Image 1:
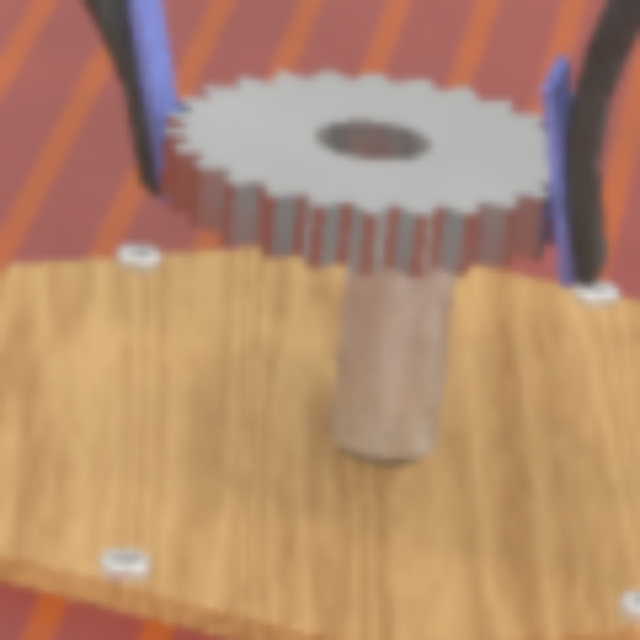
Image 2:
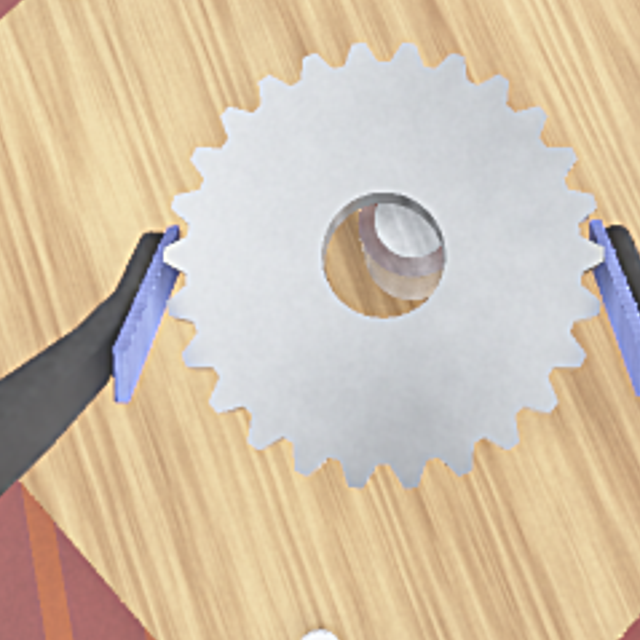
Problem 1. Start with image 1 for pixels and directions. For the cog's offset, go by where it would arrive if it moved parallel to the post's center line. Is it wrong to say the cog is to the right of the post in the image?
Yes
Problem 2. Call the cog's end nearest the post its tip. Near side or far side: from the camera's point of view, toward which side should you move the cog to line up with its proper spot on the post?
Far side
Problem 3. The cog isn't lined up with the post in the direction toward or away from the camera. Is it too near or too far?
Too near
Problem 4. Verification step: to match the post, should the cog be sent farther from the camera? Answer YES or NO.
YES
